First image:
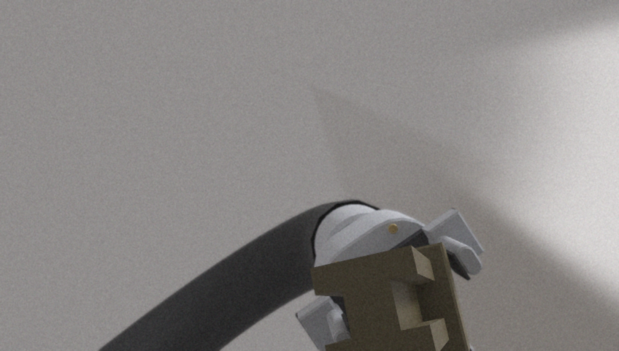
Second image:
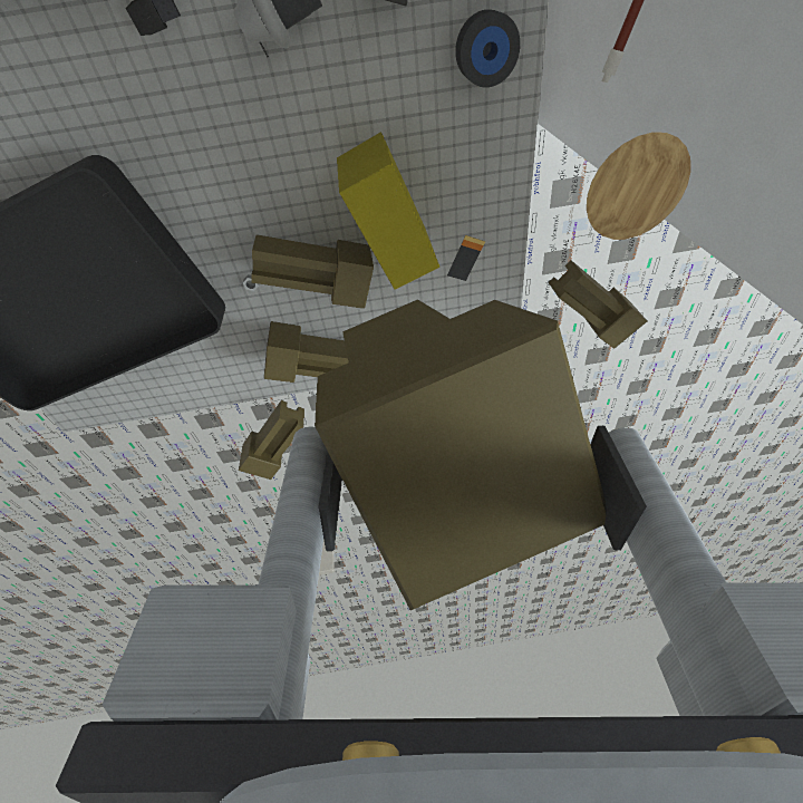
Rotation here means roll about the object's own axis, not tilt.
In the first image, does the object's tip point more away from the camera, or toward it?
toward

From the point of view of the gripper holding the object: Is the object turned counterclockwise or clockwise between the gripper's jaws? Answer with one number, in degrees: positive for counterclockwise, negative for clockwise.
22
